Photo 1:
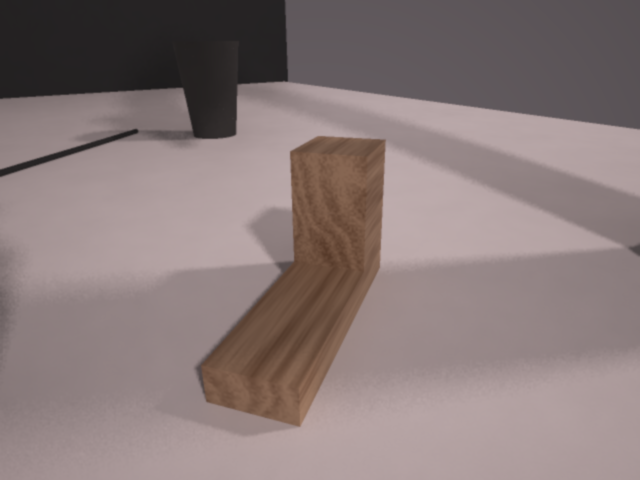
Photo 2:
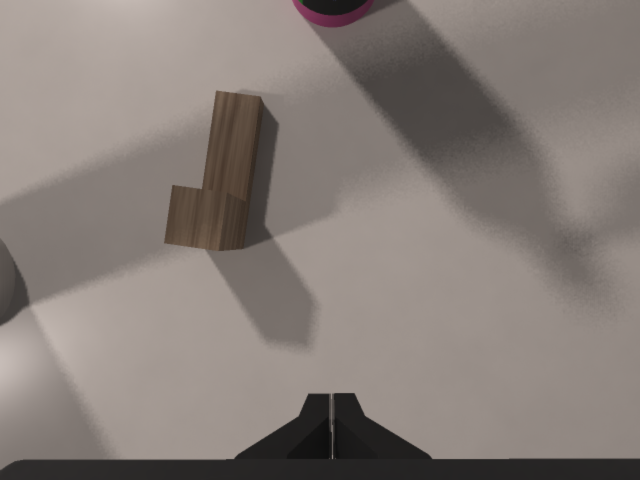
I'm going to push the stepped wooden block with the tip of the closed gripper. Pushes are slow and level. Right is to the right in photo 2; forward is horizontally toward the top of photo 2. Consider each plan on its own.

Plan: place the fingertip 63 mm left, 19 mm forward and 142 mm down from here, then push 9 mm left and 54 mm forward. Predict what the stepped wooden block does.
It slides along with almost no turn.

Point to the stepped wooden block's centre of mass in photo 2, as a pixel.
(219, 195)

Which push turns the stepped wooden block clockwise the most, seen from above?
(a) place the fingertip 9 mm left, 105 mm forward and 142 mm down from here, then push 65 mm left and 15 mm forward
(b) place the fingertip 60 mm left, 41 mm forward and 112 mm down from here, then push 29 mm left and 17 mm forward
(b)

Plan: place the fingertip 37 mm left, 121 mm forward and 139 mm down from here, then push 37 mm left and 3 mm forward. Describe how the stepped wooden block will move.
It slides, and turns counterclockwise by about 30° (seen from above).
